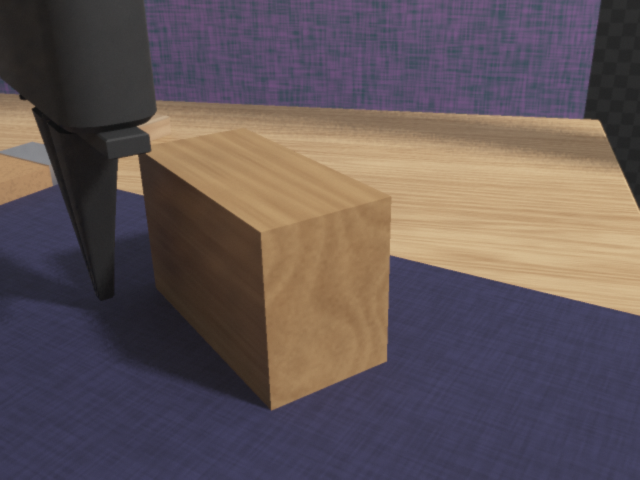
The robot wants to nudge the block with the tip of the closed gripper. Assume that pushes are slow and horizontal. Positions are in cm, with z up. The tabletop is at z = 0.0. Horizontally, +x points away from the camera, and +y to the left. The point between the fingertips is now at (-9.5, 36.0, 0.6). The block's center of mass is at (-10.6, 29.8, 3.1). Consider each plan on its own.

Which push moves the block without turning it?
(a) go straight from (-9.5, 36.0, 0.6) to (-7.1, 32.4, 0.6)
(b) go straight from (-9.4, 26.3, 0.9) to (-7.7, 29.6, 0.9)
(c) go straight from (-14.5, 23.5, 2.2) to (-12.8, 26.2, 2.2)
(c)

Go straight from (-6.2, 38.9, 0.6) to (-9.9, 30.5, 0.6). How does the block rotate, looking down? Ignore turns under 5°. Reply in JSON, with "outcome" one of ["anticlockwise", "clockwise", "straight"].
{"outcome": "clockwise"}

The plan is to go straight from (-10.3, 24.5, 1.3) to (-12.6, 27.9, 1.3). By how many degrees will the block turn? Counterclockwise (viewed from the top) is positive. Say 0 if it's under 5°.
-23

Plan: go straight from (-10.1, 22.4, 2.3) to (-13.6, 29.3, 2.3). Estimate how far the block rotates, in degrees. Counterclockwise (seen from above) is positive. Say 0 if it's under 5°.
-37

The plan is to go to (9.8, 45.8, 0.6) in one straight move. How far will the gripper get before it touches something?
About 15.9 cm
